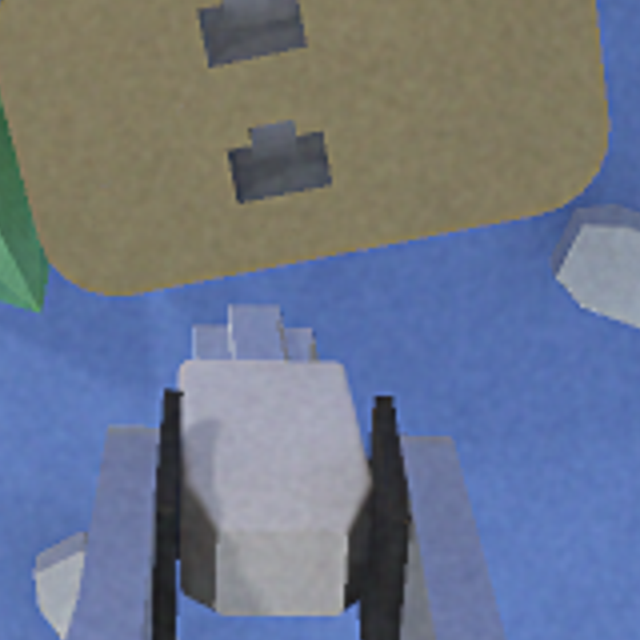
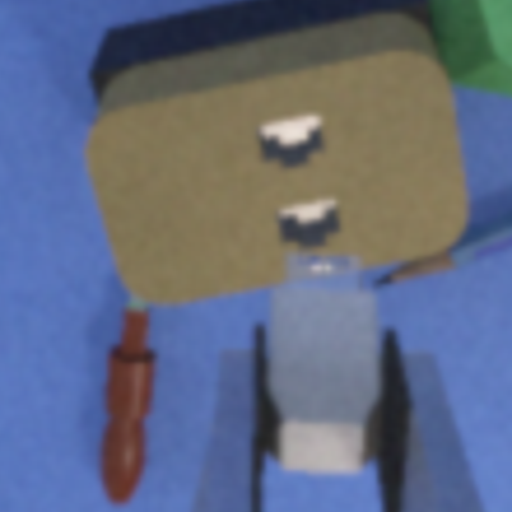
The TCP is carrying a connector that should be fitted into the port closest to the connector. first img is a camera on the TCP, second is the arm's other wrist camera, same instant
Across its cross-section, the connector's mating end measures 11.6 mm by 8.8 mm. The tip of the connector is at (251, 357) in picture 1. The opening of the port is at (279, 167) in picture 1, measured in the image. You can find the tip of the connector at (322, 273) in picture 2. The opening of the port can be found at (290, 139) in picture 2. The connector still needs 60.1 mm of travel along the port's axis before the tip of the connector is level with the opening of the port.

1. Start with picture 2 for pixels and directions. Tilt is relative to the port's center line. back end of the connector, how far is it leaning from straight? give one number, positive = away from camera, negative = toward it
+3°
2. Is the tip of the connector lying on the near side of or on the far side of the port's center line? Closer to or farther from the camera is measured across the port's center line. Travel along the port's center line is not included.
Far side
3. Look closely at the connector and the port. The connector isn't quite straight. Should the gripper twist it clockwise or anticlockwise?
anticlockwise
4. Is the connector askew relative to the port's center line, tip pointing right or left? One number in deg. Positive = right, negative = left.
2
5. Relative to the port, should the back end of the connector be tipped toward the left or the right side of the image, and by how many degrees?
Toward the right side, 2 degrees
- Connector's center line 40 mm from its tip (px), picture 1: (275, 536)
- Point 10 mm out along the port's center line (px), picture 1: (281, 194)
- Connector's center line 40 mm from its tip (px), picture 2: (322, 418)
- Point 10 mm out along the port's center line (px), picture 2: (291, 156)
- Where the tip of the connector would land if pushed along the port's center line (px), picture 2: (312, 143)
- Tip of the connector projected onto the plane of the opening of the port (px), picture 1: (246, 160)
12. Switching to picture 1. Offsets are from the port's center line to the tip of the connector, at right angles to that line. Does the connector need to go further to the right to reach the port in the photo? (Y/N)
Y
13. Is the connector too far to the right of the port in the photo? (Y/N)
N
